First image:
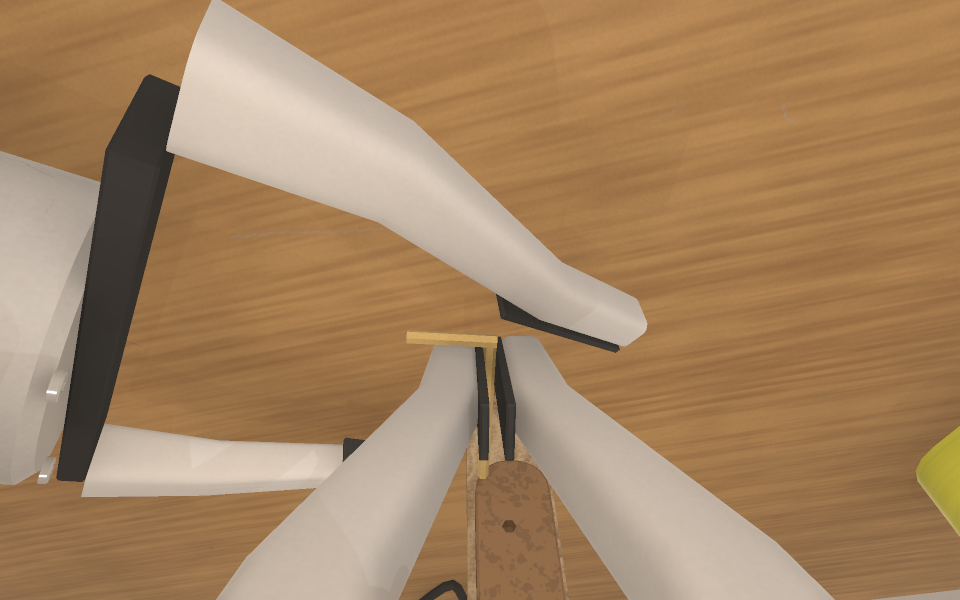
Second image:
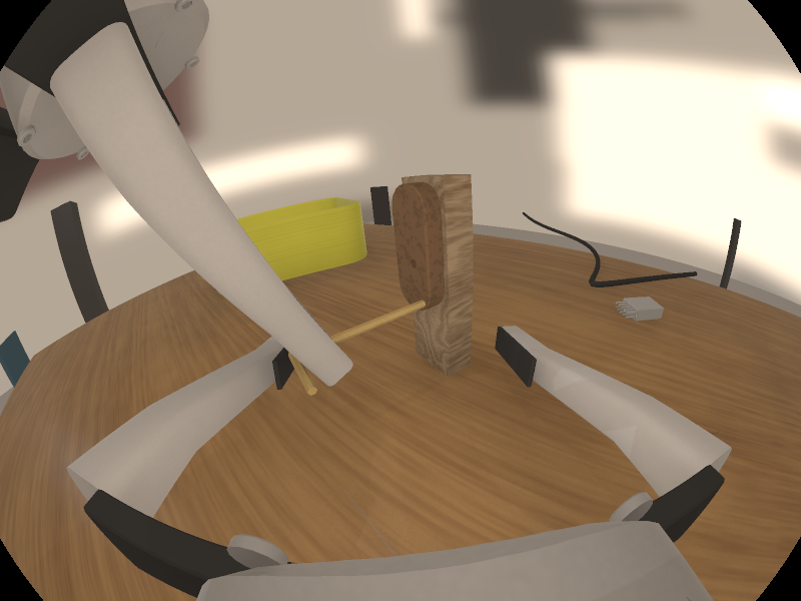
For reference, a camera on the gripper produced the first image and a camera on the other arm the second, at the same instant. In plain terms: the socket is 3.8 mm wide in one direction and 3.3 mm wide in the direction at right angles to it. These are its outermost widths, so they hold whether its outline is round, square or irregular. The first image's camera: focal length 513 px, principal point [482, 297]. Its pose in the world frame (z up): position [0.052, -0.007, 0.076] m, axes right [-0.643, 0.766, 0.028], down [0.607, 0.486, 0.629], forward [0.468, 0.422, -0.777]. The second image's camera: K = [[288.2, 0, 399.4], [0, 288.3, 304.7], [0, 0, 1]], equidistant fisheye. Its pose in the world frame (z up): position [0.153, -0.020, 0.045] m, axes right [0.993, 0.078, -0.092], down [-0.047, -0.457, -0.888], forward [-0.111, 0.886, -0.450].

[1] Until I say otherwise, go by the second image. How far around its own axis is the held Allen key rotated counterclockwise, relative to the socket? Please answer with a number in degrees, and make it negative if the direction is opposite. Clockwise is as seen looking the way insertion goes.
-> -4

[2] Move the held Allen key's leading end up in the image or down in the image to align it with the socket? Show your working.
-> Leading end at [423, 303], socket at [413, 263]
Gap along the axis ≈ 1.3 mm
Pushed straight in, it lands at [426, 302]
Its miss has a component of 40.7 px down in the image
Scale that way ≈ 2.61 px/mm
Offset = 40.7 / 2.61 = 15.6 mm
Answer: up

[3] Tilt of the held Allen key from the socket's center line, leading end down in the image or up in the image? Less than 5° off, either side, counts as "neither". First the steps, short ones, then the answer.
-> Leading end at [423, 303]
50 mm back along its center line: [298, 353]
If it were straight, that would be at [298, 353]
The difference has a component of 0.7 px down in the image
At about 3.13 px/mm, that's 0.7 / 3.13 = 0.2 mm
Its tail end leans asin(0.2 / 50) = 0° that way
Answer: neither

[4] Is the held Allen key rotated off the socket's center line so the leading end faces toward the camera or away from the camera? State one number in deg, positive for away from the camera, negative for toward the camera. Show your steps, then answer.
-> If it were straight, the held Allen key would be seen about 58° from end-on
It's seen about 58° from end-on
Its tail end leans 58 - 58 = 0°
Answer: 0

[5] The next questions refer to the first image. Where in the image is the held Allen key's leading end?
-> [482, 475]

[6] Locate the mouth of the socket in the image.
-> [509, 526]

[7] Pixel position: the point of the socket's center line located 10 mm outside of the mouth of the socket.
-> [511, 506]

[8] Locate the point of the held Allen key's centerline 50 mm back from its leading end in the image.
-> [489, 347]

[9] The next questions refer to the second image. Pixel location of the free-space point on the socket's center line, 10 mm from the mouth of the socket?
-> [391, 270]

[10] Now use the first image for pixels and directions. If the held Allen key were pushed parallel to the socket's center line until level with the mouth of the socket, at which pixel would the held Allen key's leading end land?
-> [482, 477]
